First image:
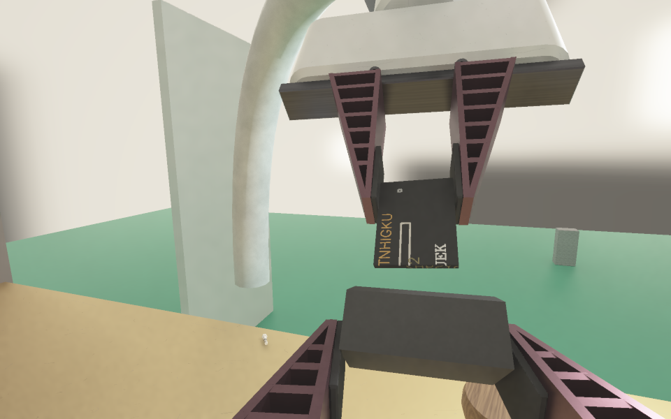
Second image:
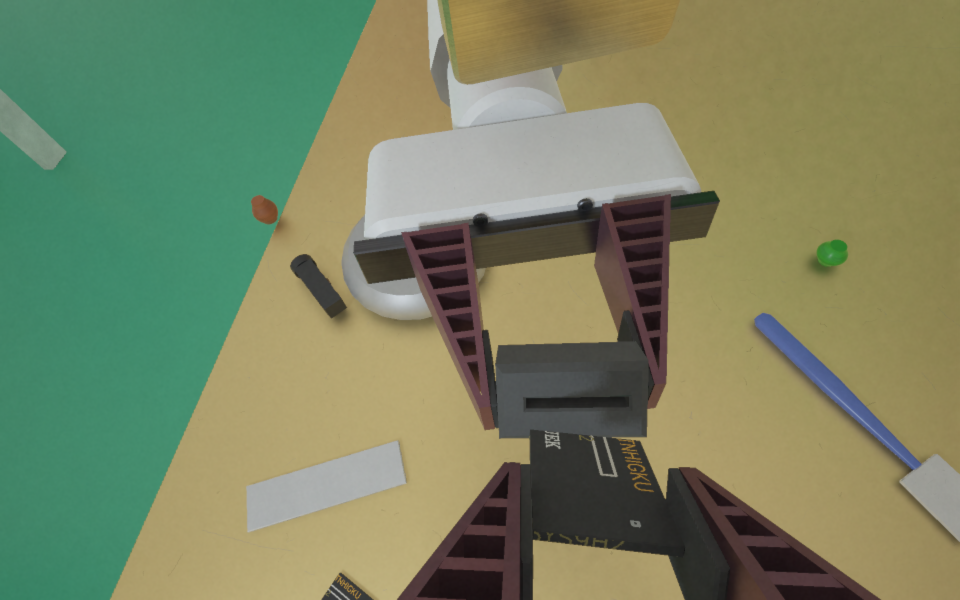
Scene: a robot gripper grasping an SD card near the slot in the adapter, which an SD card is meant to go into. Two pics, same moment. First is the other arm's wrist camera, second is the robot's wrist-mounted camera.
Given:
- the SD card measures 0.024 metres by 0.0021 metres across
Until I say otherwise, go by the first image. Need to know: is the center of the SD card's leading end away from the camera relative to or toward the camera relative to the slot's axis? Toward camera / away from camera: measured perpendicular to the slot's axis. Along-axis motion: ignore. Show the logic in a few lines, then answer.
The first image: leading end at (414, 267), slot at (415, 302)
The second image: leading end at (584, 438), slot at (577, 403)
Let g be the gap along the axis, d the offset away from the first image's camera, and s the offset to the right in the first image
s ≈ -0.4 mm
In the first image it looks 9.9 mm out along the axis: 0.94 g - 0.34 d = 9.9
In the second image it looks 7.6 mm out along the axis: 0.44 g + 0.88 d - 0.2 s = 7.6
Solving: g = 11.5 mm, d = 2.8 mm
So: away
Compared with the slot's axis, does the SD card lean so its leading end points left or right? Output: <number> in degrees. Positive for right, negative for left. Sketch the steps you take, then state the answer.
Leading end at (414, 267)
30 mm back along its center line: (415, 186)
If it were straight, that would be at (416, 185)
The difference has a component of 0.4 px left
At about 3.05 px/mm, that's 0.4 / 3.05 = 0.1 mm
Its back end leans asin(0.1 / 30) = 0° that way
So: 0
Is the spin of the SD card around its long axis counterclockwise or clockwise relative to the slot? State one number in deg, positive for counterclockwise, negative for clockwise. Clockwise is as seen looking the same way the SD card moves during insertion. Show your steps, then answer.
Across its leading end, its midline runs from (373, 266) to (458, 267)
Matched to the slot, that would run from (373, 264) to (458, 269)
So it's rolled about 7° clockwise
So: -7
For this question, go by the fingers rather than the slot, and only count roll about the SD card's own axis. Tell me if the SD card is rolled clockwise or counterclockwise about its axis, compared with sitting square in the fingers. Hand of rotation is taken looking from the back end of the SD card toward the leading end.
clockwise
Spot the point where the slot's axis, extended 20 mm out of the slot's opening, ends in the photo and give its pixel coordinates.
(416, 236)
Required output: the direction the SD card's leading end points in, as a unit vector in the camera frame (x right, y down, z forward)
[-0.14, 0.81, -0.56]
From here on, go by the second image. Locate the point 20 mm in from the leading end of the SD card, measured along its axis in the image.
(597, 496)
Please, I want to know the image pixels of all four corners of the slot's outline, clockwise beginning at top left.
(525, 399), (629, 397), (629, 408), (526, 409)
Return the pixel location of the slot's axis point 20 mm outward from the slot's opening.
(587, 447)
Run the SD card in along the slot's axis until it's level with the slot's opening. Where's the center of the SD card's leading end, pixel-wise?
(578, 414)
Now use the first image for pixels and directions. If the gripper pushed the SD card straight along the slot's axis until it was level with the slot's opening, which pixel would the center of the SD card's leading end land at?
(414, 306)
